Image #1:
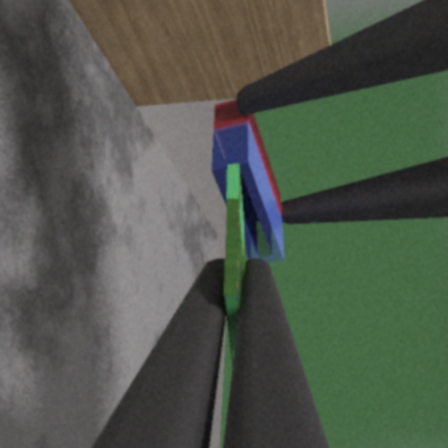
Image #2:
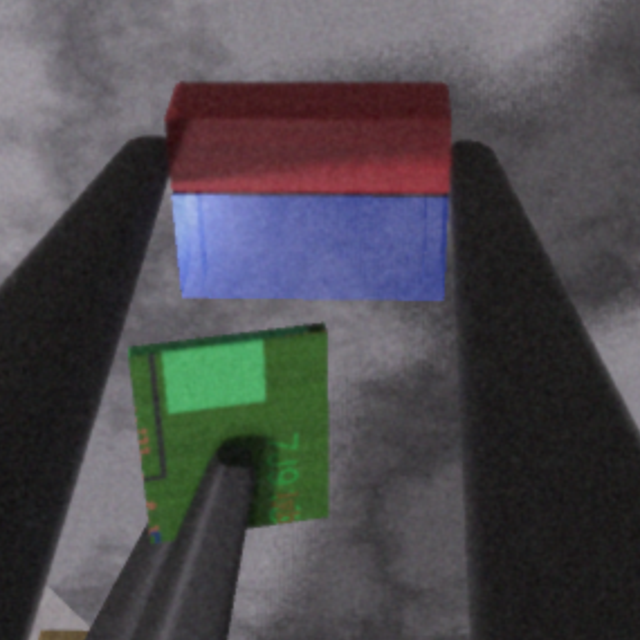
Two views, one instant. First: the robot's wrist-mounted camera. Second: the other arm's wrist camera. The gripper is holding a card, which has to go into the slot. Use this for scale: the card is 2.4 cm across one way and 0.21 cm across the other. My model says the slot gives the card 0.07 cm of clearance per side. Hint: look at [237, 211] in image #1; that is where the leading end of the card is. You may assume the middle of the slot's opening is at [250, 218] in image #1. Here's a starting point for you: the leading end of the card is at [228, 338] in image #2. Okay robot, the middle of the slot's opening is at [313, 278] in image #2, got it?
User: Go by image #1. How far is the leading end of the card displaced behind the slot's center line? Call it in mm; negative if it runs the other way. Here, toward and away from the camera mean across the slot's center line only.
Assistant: -10

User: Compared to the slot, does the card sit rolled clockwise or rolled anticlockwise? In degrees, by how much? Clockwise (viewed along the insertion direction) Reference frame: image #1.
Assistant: Clockwise, 13°

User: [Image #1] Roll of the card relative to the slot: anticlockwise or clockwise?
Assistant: Clockwise

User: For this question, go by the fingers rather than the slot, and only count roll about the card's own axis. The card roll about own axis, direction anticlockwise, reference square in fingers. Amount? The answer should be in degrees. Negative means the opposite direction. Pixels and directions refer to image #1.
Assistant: 0
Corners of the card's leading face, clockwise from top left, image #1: [227, 163], [239, 163], [246, 253], [236, 254]
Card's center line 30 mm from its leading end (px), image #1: [235, 332]
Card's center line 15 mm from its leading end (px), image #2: [234, 431]
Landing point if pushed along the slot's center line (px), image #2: [223, 279]
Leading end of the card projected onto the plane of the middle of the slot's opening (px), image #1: [237, 182]

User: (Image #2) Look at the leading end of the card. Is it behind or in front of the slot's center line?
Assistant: Behind

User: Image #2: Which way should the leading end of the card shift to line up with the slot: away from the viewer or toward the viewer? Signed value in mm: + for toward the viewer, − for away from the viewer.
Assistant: 1
